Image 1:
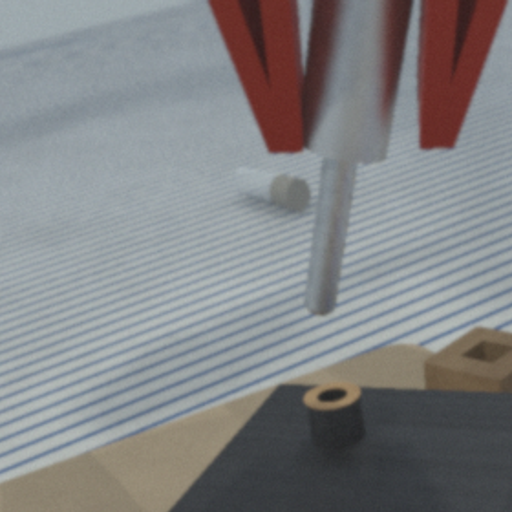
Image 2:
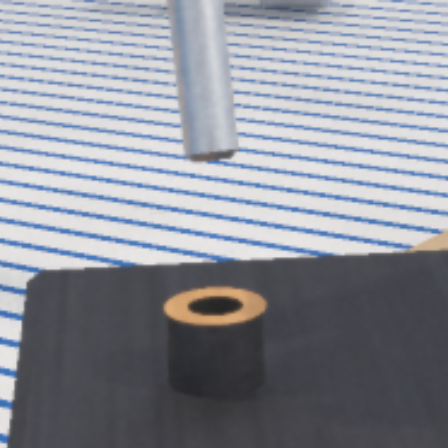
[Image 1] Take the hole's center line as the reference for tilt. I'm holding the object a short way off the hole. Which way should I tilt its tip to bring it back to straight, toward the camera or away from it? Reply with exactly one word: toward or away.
toward

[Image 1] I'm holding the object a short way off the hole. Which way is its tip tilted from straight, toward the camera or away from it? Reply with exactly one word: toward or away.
away

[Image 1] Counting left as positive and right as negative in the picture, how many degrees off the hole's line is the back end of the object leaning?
-17°
